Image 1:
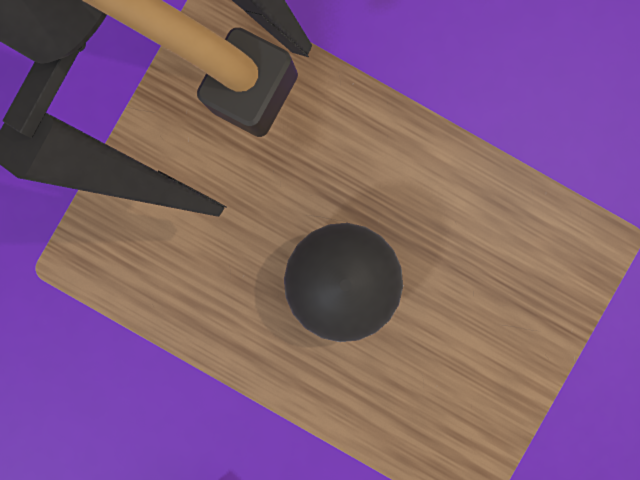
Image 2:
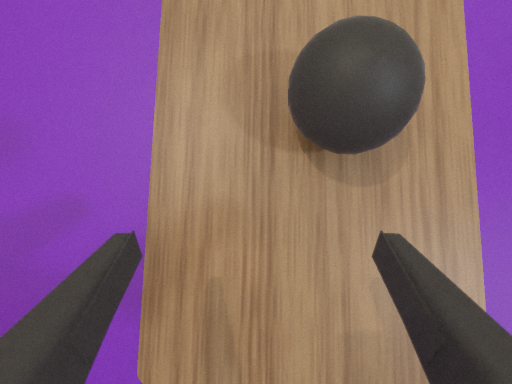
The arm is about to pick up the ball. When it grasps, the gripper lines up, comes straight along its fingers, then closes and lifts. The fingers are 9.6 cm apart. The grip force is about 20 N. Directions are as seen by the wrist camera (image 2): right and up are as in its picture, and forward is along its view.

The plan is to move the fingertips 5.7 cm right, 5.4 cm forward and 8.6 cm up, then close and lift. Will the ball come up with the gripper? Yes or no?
Yes

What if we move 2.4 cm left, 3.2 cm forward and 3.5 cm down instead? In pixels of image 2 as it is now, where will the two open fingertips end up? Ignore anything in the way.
(120, 297) and (302, 297)

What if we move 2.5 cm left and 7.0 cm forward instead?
(146, 223) and (290, 223)

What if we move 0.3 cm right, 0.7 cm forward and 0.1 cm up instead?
(153, 238) and (374, 238)
